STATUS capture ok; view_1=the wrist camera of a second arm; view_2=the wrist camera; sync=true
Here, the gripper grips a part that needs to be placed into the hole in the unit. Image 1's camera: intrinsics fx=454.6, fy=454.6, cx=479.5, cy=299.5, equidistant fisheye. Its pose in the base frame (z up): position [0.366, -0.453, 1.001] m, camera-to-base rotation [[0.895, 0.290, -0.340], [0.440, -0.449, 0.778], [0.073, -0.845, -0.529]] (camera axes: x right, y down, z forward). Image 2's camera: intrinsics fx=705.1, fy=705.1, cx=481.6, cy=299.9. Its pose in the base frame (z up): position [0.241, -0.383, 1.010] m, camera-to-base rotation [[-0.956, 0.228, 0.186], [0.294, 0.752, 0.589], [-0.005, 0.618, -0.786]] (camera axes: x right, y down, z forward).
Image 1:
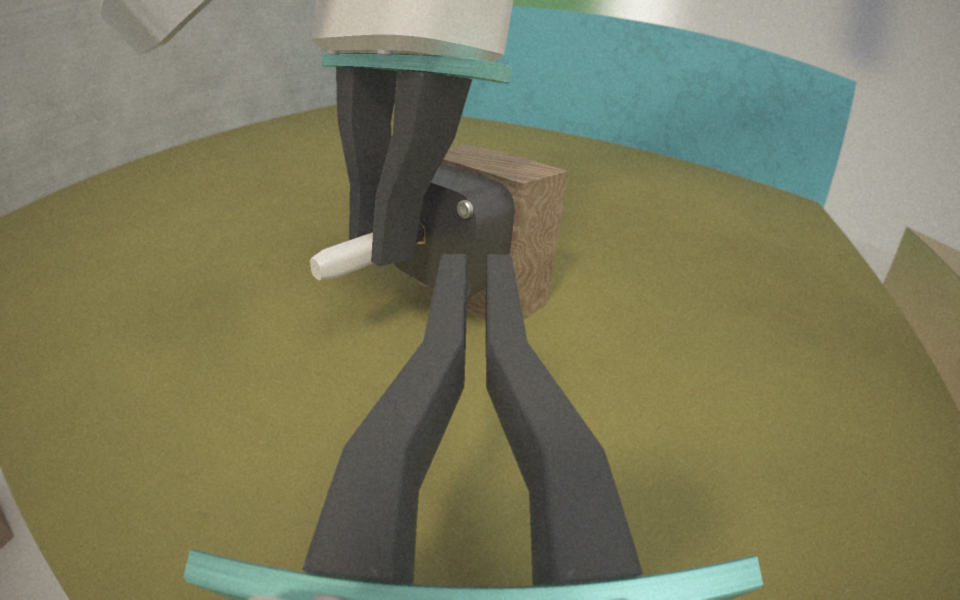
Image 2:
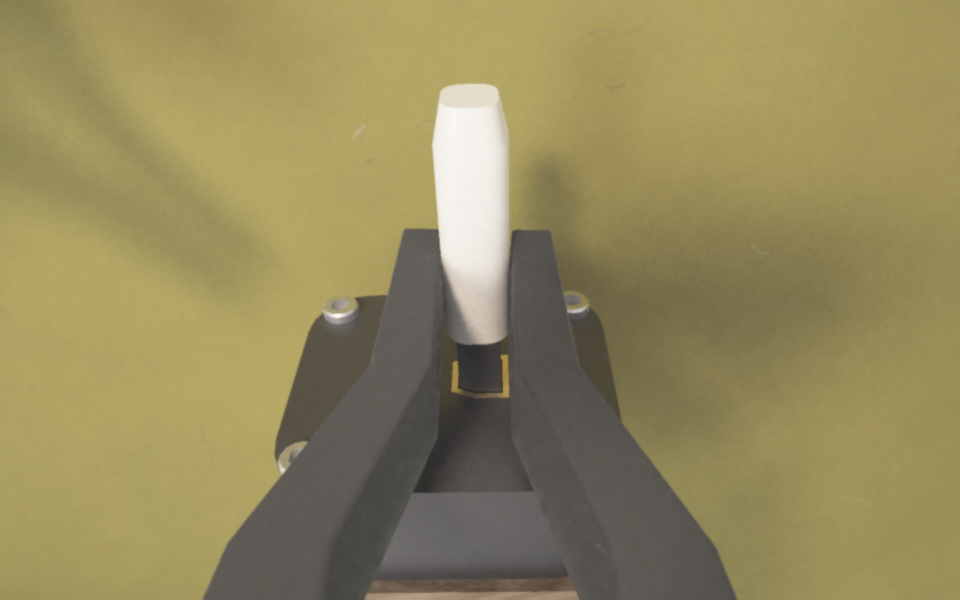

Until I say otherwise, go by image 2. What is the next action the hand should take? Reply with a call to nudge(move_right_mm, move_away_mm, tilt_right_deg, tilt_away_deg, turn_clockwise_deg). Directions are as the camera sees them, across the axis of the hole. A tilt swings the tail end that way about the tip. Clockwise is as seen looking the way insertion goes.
nudge(0.0, 0.2, 0, 0, 0)

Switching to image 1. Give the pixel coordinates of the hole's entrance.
x=417, y=232

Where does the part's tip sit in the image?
x=417, y=231

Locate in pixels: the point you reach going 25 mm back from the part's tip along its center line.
x=371, y=248

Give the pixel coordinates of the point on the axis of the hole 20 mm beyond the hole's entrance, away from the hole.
x=381, y=245

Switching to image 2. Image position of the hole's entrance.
x=480, y=376

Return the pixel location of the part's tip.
x=480, y=376

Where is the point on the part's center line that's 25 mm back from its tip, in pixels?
x=475, y=260

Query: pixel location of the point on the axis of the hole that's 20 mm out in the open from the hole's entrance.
x=476, y=285

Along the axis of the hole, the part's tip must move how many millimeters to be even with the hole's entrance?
0.2 mm

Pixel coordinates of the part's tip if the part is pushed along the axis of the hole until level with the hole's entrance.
x=480, y=376

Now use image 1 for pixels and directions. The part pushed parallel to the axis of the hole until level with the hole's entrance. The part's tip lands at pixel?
x=417, y=231

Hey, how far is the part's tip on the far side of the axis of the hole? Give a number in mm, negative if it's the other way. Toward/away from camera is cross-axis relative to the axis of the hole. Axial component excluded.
-0.1
